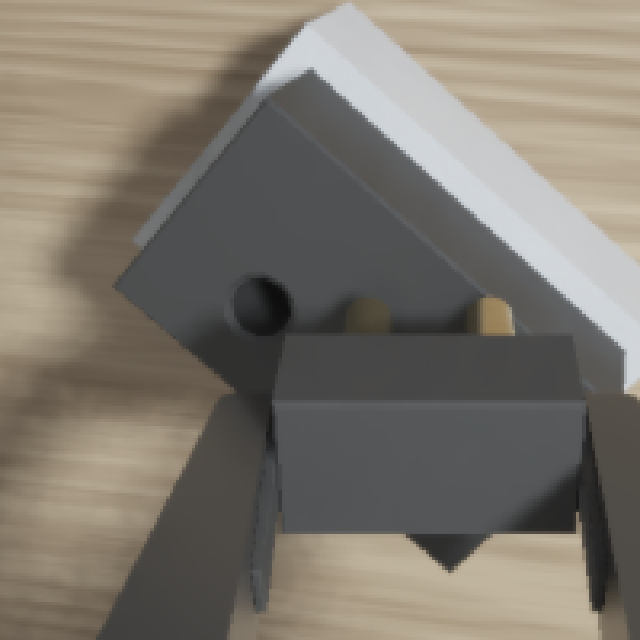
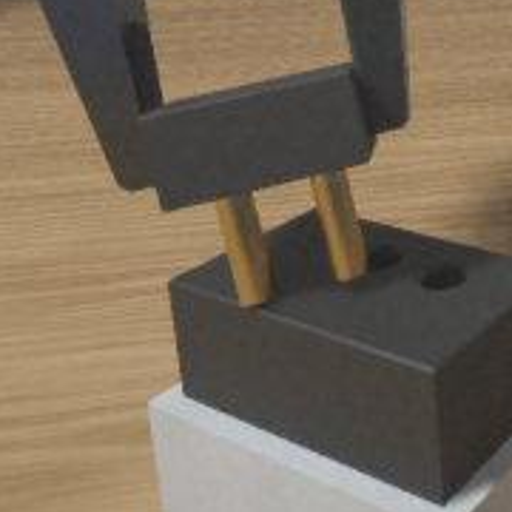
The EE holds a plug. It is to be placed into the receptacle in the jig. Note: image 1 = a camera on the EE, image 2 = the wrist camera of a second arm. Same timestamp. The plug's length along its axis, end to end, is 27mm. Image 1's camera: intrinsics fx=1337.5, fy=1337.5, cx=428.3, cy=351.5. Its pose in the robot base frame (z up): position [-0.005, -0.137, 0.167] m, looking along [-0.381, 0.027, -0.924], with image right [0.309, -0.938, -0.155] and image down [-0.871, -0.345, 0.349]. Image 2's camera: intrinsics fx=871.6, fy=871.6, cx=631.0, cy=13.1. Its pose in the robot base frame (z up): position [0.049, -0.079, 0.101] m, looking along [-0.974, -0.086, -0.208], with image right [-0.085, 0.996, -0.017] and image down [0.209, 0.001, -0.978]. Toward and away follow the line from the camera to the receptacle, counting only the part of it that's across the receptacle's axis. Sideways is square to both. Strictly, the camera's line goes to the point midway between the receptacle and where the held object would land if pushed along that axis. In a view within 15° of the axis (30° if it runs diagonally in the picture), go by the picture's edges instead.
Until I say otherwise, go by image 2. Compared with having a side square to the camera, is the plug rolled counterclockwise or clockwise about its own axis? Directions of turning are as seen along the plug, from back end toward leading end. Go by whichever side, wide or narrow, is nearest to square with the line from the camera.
clockwise

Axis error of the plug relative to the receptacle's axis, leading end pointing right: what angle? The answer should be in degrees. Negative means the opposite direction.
8

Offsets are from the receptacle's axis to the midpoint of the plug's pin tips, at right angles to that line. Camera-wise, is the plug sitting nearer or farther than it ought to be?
nearer

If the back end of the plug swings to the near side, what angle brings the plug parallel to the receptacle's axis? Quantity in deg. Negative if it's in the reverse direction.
9

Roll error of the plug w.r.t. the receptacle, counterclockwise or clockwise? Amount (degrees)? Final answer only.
40 deg counterclockwise
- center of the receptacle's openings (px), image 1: (303, 347)
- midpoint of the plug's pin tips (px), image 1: (428, 318)
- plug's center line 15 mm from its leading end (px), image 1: (428, 394)
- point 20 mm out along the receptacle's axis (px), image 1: (249, 425)
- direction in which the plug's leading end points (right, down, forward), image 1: [0.00, -0.48, 0.88]
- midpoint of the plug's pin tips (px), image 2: (306, 284)
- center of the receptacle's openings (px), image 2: (410, 266)
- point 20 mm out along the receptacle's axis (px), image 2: (399, 133)
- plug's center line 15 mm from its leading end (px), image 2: (279, 177)
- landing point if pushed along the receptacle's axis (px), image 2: (307, 295)
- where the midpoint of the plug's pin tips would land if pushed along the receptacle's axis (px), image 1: (431, 313)

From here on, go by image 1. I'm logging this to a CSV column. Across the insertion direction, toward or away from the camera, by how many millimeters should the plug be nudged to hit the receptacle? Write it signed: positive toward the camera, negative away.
-10.5
